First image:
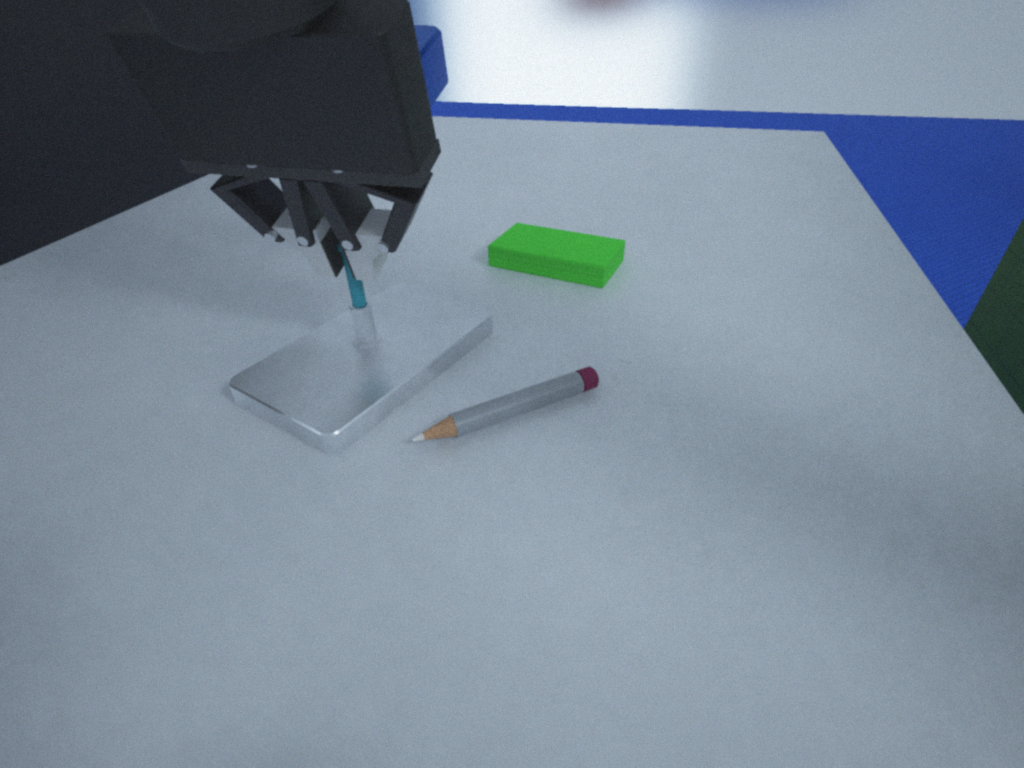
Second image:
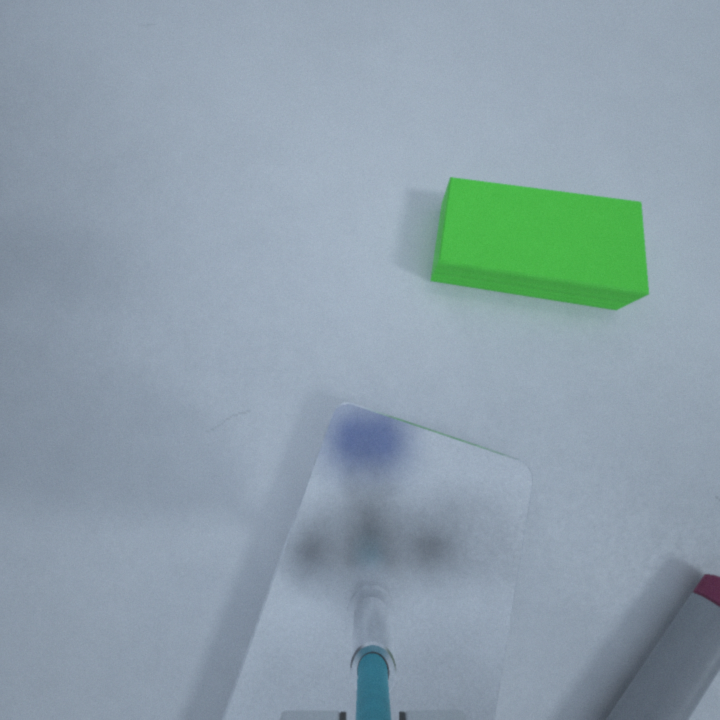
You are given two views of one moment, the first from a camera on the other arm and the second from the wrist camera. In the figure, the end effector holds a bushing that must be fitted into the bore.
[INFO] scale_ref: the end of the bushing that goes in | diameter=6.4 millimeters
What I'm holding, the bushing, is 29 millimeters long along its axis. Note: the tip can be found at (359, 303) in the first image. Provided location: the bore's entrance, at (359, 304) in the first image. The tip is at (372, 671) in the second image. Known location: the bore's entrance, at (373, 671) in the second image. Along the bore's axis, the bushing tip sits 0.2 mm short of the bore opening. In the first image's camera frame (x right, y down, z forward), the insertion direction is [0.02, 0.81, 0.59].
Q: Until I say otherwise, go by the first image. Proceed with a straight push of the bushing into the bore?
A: Yes. It's lined up and straight, so slide it straight in.

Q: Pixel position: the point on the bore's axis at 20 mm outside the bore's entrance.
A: (351, 264)

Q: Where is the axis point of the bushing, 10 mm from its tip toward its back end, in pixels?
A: (355, 284)

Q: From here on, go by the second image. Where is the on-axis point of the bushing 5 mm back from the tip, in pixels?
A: (372, 692)

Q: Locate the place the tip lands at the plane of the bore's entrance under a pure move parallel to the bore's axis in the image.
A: (372, 671)

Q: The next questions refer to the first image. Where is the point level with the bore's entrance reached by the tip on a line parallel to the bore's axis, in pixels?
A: (359, 304)

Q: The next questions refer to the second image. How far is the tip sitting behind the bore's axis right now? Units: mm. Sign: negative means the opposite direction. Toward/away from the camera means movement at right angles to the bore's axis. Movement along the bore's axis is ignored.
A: -0.1
